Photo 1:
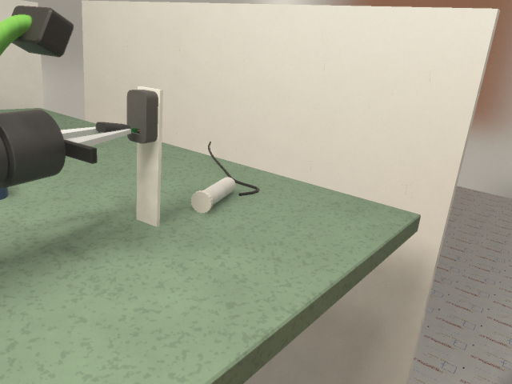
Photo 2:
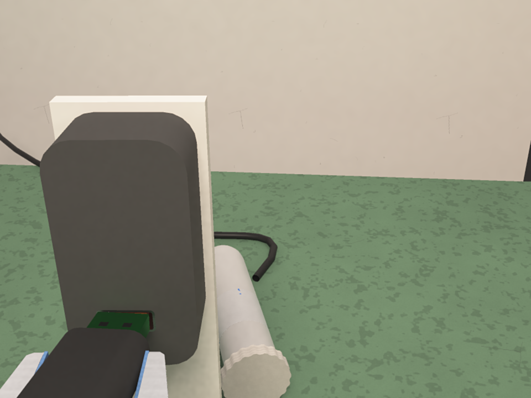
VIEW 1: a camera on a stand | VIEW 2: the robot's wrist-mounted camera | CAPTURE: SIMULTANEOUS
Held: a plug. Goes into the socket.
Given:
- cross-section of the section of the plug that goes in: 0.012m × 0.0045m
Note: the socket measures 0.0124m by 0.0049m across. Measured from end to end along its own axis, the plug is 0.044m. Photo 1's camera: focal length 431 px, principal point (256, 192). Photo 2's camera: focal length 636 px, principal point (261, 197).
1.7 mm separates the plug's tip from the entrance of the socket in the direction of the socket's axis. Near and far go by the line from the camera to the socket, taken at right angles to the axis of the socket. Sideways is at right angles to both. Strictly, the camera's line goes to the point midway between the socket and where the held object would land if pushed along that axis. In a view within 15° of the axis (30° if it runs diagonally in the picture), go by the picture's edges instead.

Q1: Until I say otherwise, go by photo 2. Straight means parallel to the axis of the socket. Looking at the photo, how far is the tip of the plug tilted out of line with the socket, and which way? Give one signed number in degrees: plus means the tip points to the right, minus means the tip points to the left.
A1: 7°
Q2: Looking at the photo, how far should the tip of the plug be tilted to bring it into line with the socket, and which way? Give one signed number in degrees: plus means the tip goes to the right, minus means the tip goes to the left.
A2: -7°
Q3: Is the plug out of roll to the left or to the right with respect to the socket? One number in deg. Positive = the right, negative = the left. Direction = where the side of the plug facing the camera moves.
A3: 0
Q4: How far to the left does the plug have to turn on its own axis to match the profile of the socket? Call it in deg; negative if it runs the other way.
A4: 0
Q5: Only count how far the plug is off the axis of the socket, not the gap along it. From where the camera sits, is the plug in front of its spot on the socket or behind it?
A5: in front
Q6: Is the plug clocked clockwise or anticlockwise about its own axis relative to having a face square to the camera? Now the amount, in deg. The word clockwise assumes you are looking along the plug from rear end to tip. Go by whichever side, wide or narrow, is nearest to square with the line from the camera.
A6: 31 deg anticlockwise
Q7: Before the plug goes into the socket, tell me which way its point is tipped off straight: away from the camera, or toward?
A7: Away
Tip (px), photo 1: (134, 129)
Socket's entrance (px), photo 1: (135, 130)
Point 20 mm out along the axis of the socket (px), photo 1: (121, 132)
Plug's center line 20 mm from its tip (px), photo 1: (119, 128)
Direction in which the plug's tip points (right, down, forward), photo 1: [0.56, -0.05, 0.82]
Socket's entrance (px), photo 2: (126, 320)
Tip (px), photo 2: (123, 321)
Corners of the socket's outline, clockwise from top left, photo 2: (98, 311), (152, 312), (153, 329), (100, 329)
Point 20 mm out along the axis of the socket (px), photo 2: (105, 381)
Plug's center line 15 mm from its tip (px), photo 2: (102, 356)
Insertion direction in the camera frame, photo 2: [0.02, -0.44, 0.90]
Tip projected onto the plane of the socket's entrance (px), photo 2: (125, 316)
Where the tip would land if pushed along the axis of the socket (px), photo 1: (135, 129)
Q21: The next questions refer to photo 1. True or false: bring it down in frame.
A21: True
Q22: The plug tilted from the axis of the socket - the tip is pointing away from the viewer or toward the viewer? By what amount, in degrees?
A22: 2 deg toward
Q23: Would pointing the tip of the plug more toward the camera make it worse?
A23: Yes
